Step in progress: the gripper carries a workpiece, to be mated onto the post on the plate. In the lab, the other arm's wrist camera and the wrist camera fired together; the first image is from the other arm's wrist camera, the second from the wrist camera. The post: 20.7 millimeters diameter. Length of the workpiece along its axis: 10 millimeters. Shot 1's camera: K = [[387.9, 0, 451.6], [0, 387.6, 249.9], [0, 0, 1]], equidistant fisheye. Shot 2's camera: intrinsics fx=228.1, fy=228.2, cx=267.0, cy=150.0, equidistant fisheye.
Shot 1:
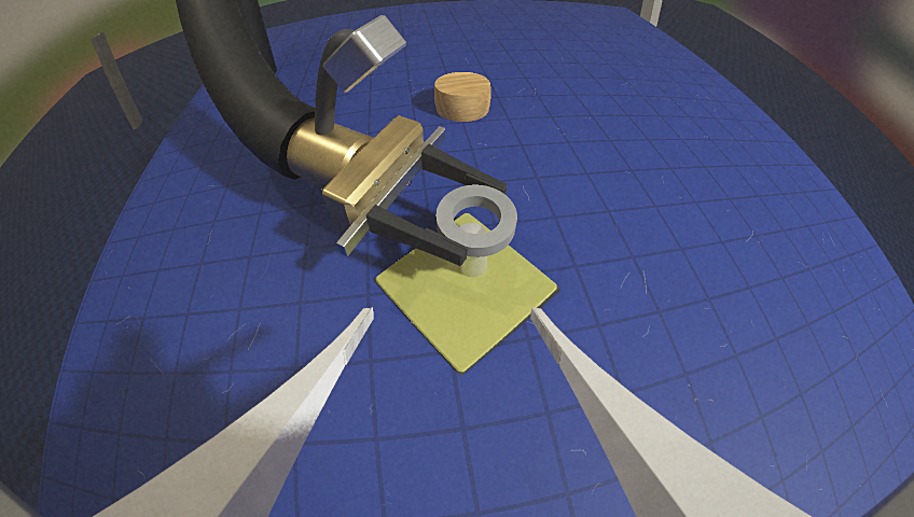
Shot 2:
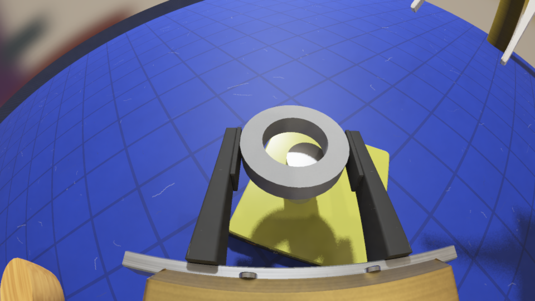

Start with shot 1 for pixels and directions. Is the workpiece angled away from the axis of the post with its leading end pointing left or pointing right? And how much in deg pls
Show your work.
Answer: Leading end at x=476, y=224
10 mm back along its center line: x=476, y=214
If it were straight, that would be at x=475, y=214
The difference has a component of 1.1 px right
At about 1.6 px/mm, that's 1.1 / 1.6 = 0.7 mm
Its back end leans asin(0.7 / 10) = 4° that way, so its leading end points left
So: Left, 4°

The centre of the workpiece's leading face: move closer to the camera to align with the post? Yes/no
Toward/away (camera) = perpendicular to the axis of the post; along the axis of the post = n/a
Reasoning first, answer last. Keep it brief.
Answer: Shot 1: leading end at x=476, y=224, post at x=470, y=235
Shot 2: leading end at x=293, y=154, post at x=307, y=158
Let g be the gap along the axis, d the offset away from shot 1's camera, and s the offset to the right in shot 1
s ≈ 3.9 mm
In shot 1 it looks 6.7 mm out along the axis: 0.62 g + 0.79 d - 0.01 s = 6.7
In shot 2 it looks 0.3 mm out along the axis: 0.58 g - 0.59 d + 0.56 s = 0.3
Solving: g = 3.0 mm, d = 6.2 mm
So: Yes

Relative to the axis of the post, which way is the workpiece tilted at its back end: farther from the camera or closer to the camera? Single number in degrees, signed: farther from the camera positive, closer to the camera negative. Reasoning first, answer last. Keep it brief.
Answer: If it were straight, the workpiece would be seen about 40° from end-on
It's seen about 38° from end-on
Its back end leans 40 - 38 = 2° closer to the camera, so its leading end points farther from the camera
So: -2
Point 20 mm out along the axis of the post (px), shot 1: x=469, y=214
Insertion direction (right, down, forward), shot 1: [0.08, 0.59, 0.81]
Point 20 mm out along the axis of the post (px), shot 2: x=313, y=132
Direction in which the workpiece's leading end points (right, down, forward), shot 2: [-0.01, 0.65, 0.76]
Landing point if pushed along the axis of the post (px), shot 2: x=292, y=157
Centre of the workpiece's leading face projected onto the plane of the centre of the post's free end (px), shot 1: x=476, y=227
